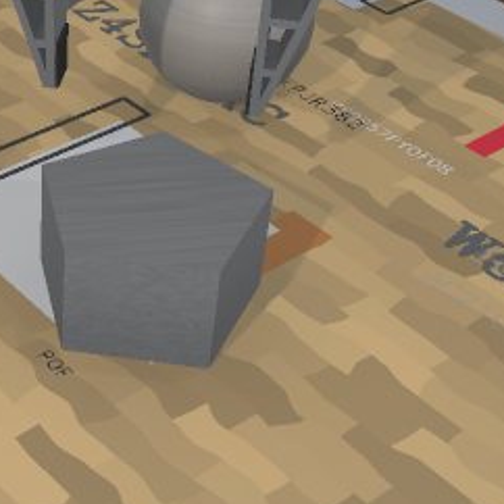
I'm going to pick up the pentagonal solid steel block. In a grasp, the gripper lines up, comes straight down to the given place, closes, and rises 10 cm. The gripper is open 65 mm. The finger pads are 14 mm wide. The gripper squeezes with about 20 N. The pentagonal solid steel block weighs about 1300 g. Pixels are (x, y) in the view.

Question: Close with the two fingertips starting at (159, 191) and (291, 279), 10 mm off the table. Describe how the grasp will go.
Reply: It slips out of the fingers as they lift.
